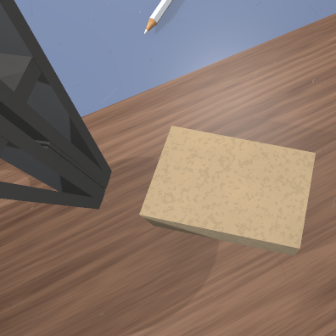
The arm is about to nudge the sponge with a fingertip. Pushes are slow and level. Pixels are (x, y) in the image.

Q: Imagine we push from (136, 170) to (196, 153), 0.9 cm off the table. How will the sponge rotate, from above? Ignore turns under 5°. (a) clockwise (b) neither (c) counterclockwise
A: a
